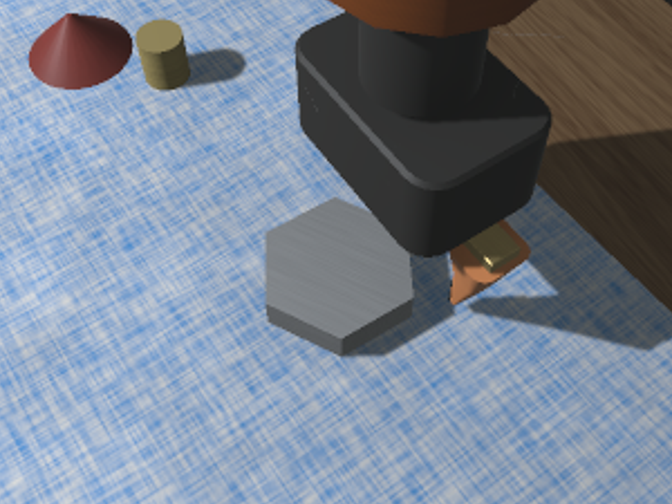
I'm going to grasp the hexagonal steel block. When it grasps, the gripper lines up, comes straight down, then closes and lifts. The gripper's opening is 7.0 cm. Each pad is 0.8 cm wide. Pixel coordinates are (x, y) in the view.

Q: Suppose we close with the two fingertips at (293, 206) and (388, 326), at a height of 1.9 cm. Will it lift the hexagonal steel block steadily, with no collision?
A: No
